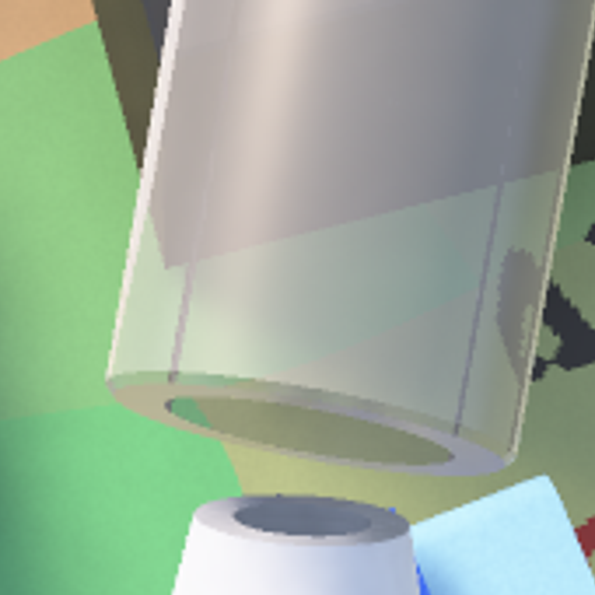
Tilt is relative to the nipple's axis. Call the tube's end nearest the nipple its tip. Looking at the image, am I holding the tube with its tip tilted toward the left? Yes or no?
Yes
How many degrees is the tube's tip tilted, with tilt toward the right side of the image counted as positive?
-7°
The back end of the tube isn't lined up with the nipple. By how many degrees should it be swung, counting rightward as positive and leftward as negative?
-7°
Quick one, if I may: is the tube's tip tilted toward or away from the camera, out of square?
Toward
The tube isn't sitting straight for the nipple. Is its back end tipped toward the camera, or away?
Away
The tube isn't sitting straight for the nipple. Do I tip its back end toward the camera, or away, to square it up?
Toward
